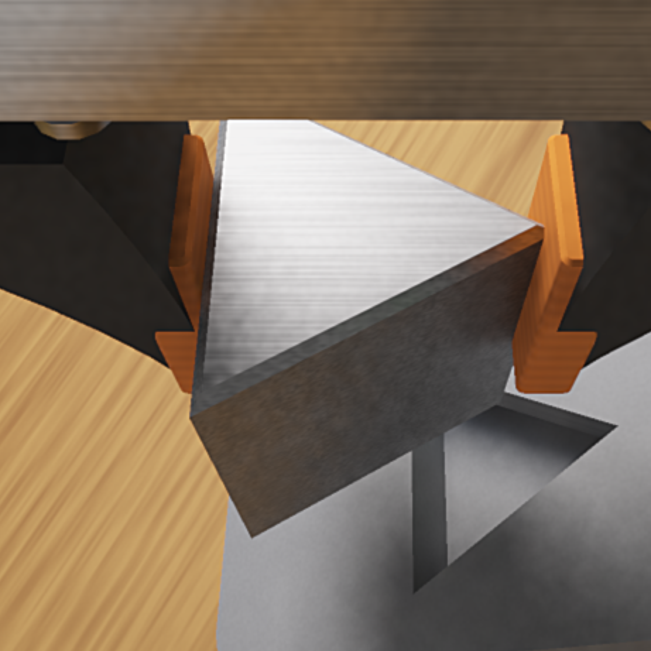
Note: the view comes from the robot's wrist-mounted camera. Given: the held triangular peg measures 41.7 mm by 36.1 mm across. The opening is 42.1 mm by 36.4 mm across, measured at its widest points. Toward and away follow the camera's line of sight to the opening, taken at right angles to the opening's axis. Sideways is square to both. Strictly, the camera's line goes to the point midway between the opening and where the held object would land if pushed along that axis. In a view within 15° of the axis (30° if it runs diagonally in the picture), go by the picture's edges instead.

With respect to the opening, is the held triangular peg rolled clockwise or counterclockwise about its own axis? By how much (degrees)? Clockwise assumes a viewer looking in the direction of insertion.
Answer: 0°
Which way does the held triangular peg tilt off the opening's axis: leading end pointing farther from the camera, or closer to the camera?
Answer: farther
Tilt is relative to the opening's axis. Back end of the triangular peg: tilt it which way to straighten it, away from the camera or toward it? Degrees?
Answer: Away from the camera, 28°
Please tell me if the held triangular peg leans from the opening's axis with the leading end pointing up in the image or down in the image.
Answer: down
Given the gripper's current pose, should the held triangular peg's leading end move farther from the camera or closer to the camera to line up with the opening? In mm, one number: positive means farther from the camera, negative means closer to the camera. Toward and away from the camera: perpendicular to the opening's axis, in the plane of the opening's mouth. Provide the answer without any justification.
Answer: -9.4
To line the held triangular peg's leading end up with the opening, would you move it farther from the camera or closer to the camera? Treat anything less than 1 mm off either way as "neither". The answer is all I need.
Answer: closer
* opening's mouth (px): (474, 457)
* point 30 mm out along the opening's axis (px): (375, 389)
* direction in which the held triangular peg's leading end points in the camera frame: [0.00, 0.43, 0.90]
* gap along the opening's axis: 24.0 mm
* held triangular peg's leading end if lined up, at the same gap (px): (398, 404)
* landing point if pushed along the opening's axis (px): (421, 455)
